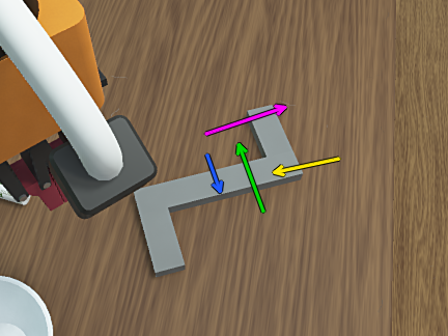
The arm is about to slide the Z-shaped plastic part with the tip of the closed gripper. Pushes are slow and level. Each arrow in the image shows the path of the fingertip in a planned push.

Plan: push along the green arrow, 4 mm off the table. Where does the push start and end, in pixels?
From [263, 211] to [238, 144]

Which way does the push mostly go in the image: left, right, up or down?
up

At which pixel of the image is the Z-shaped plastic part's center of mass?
[218, 184]

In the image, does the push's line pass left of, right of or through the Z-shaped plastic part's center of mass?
Right of it

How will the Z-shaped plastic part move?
It slides, and turns counterclockwise by about 35° (seen from above).
